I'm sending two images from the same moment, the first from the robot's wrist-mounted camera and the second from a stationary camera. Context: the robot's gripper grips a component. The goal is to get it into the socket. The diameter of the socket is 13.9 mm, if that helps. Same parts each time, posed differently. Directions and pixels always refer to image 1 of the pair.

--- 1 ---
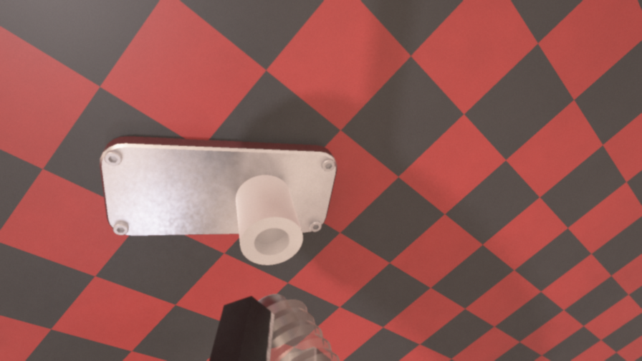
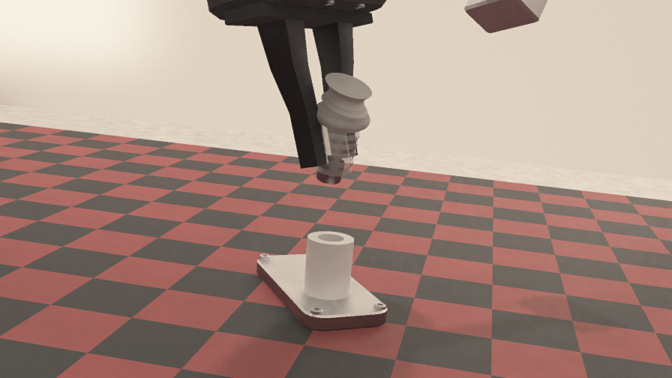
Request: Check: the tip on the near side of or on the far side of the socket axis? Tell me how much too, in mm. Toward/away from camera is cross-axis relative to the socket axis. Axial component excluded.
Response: 1 mm to the far side
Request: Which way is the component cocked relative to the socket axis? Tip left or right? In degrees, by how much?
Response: 16 degrees left
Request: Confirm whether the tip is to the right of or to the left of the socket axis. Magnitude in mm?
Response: 6 mm left
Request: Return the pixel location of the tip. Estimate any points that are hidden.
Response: (267, 308)
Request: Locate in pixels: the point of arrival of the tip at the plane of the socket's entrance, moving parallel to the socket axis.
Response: (257, 245)
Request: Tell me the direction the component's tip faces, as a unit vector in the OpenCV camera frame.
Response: [-0.50, -0.52, 0.70]

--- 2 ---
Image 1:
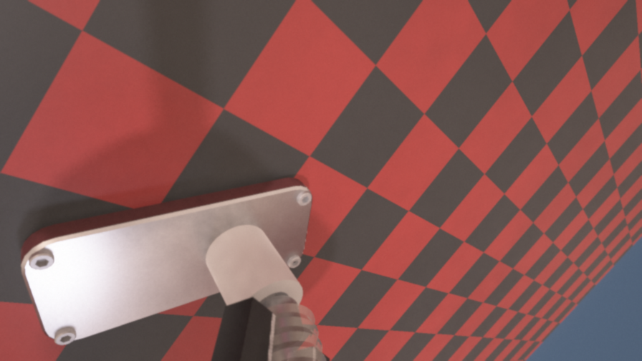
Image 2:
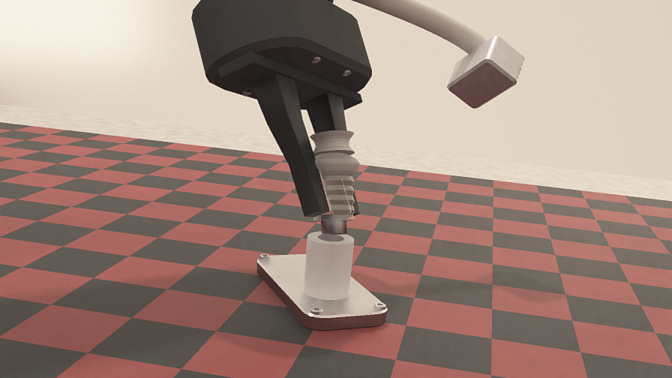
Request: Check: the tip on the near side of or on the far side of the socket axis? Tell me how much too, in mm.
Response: 1 mm to the near side
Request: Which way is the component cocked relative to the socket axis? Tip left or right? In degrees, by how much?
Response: 16 degrees right
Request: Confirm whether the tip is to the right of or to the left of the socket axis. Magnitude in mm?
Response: 2 mm right
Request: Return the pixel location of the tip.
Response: (277, 308)
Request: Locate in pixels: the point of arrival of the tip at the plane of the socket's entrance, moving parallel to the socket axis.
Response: (275, 303)
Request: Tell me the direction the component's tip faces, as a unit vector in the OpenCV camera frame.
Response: [-0.23, -0.54, 0.81]

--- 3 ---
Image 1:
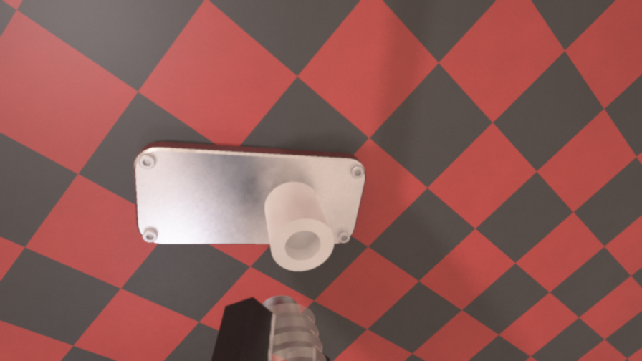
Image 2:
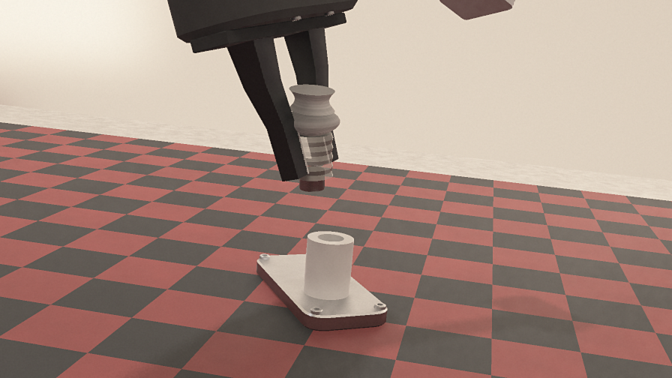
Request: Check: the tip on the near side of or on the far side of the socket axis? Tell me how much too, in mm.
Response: 5 mm to the far side
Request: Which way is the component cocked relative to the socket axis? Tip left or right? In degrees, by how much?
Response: 1 degree left
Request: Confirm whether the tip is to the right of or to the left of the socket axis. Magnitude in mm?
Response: 13 mm left
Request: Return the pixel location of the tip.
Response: (277, 308)
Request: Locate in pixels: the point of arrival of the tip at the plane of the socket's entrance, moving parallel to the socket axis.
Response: (271, 263)
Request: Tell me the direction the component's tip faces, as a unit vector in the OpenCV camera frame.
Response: [-0.23, -0.54, 0.81]

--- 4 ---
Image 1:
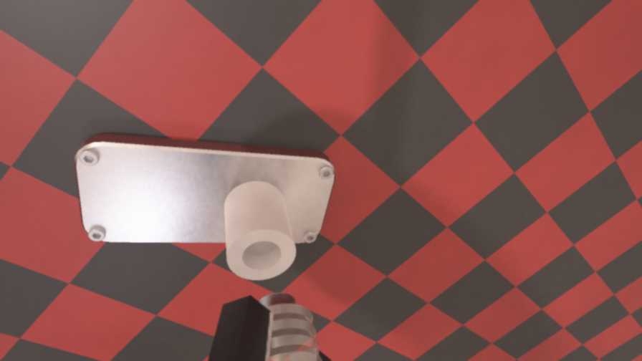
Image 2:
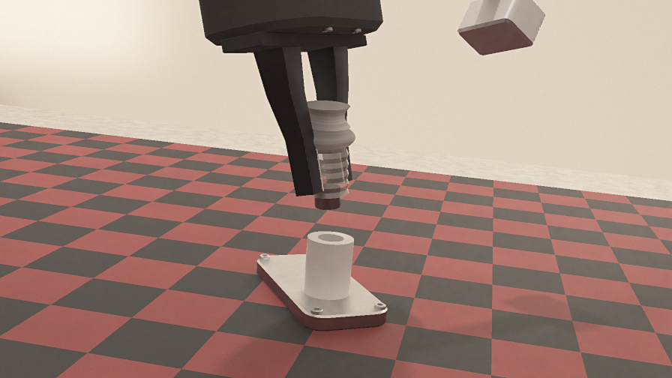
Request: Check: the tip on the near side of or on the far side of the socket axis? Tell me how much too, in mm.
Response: 5 mm to the far side
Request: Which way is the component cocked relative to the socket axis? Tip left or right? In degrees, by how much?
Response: 1 degree right
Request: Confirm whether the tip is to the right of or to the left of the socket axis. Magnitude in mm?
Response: 2 mm right
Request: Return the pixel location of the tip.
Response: (275, 304)
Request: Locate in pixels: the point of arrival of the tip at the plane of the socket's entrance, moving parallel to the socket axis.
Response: (269, 265)
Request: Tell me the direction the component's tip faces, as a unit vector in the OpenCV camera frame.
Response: [-0.21, -0.63, 0.74]
